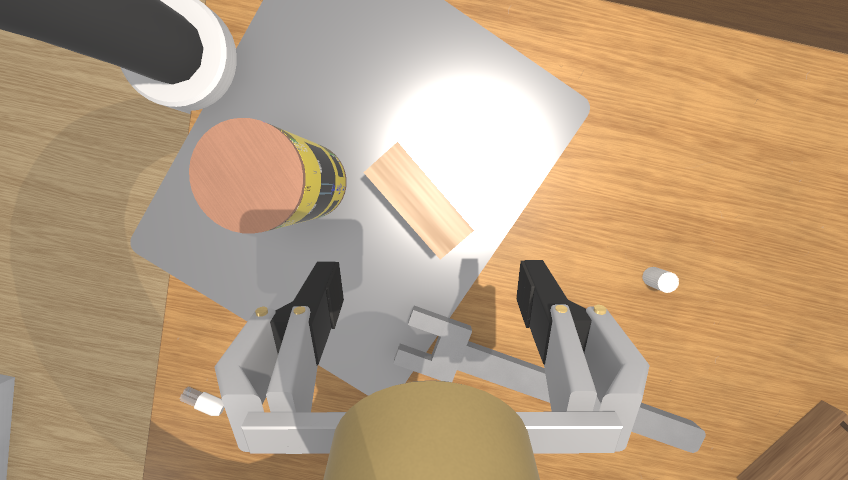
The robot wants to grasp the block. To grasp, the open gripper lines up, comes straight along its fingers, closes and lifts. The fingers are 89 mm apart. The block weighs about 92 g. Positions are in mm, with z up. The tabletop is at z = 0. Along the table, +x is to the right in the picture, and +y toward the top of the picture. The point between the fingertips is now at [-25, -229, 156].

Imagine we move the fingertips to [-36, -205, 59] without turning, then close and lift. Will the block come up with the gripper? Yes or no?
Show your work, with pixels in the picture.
Open fingertips: [355, 218] and [475, 217]
Their height above the table: 59 mm
Way in: clear.
Between the pads: nothing. They close 5 mm short of it.
Answer: No

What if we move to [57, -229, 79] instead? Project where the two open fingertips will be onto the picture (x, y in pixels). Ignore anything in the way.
[483, 256] and [612, 255]

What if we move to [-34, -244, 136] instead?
[335, 298] and [494, 297]

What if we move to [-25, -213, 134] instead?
[349, 243] and [510, 242]

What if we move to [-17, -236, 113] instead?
[371, 276] and [516, 275]

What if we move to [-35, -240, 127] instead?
[336, 287] and [489, 286]

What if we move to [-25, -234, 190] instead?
[324, 310] and [535, 309]

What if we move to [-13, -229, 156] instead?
[366, 280] and [543, 279]

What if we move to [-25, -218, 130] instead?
[351, 250] and [508, 249]
